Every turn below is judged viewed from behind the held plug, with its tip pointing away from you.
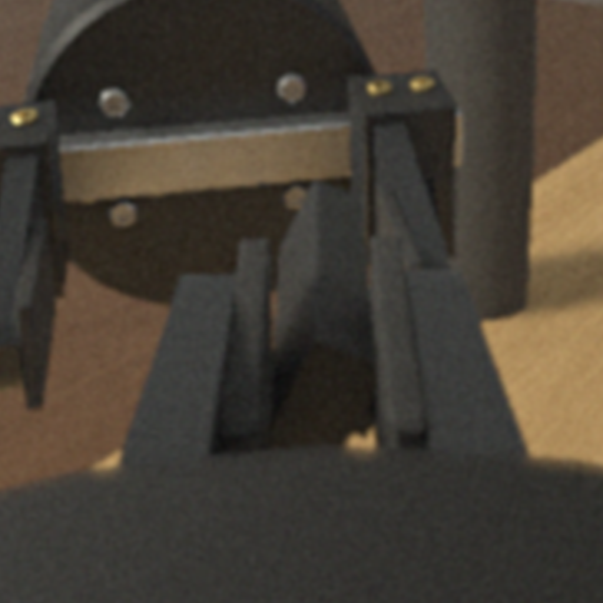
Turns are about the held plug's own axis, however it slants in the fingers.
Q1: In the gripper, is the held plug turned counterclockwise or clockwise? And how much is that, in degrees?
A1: 25.5° clockwise
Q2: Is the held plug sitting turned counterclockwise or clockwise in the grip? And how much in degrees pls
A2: 25.5° clockwise
